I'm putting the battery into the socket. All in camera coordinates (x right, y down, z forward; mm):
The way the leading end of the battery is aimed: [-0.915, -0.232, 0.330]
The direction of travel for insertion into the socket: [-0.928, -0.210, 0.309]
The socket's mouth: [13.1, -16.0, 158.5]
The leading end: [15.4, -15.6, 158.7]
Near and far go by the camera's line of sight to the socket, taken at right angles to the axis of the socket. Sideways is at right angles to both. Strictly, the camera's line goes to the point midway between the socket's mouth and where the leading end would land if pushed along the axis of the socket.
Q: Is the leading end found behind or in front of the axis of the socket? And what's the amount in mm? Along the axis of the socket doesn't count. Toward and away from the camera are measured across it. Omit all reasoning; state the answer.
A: Behind, 1 mm
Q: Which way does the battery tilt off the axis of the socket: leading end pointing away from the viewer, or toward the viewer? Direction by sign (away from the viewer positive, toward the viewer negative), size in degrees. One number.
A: 1
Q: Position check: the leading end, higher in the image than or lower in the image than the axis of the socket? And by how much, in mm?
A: 0 mm
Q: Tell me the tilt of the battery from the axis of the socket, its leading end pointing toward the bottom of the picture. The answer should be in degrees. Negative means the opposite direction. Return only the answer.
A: -1
